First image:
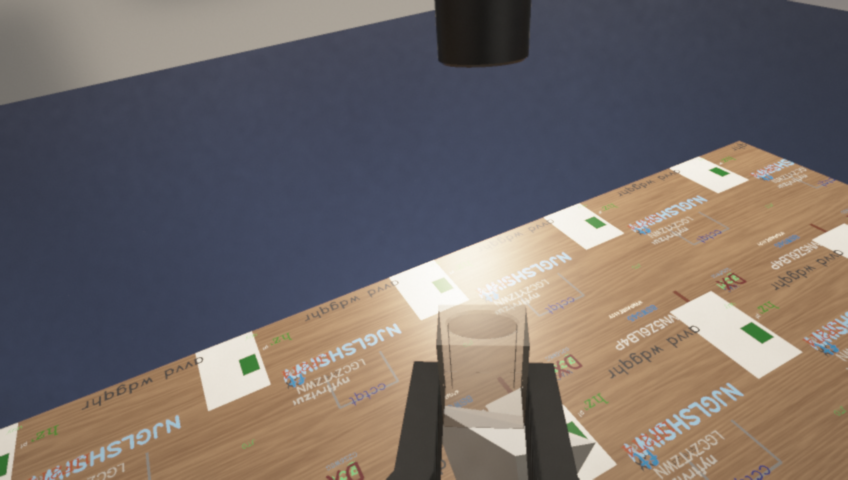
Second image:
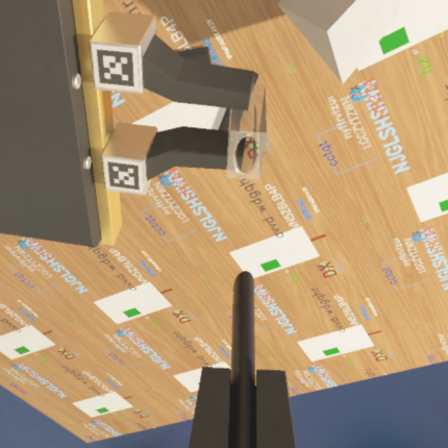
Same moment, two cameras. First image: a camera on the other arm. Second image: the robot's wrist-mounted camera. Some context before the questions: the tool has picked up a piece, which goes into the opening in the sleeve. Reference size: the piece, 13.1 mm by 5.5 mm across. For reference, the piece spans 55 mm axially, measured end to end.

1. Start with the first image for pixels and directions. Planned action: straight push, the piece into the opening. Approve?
Yes. It's lined up and straight, so guide it straight in.
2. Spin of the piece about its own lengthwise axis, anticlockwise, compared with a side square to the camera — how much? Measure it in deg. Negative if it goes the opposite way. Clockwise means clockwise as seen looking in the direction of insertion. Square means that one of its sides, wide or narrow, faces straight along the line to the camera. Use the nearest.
+1
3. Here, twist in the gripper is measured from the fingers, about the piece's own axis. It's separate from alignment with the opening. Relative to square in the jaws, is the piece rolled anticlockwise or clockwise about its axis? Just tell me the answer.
Clockwise
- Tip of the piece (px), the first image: [482, 61]
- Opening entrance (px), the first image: [482, 324]
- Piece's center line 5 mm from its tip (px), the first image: [482, 26]
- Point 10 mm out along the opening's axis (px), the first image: [481, 290]
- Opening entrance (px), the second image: [245, 156]
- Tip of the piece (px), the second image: [243, 285]
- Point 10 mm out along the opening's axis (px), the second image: [245, 174]
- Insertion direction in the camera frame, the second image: [0.11, -0.71, 0.69]
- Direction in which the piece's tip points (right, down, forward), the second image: [0.11, -0.71, 0.69]
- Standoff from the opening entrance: 57 mm
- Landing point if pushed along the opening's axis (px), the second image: [245, 157]
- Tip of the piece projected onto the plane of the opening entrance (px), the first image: [484, 324]
